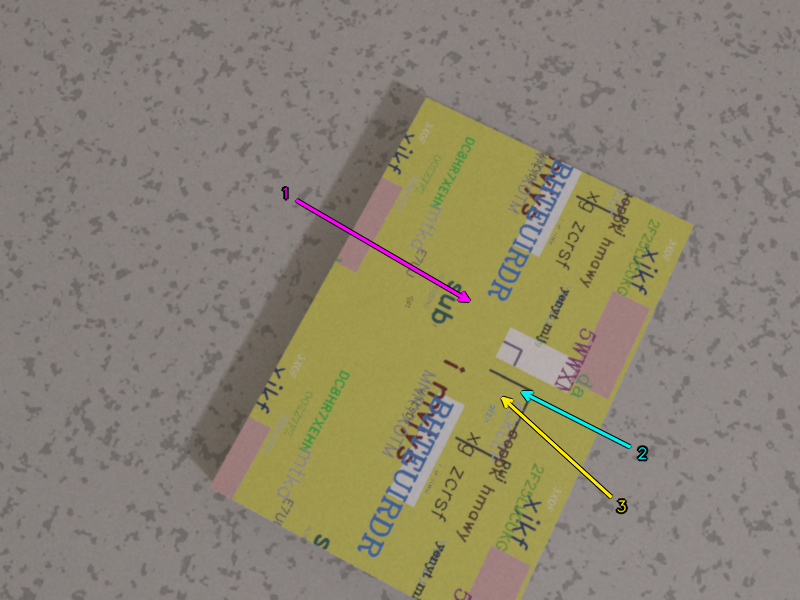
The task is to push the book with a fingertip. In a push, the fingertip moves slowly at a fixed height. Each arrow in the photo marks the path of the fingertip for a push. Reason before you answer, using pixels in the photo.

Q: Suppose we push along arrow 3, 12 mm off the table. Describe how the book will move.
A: Center of mass: (458, 355)
Path: (610, 496) to (503, 398)
Looking along the push, its line passes 1 mm left of the center of mass.
That leaves almost no lever to turn it.
Answer: It slides along with almost no turn.
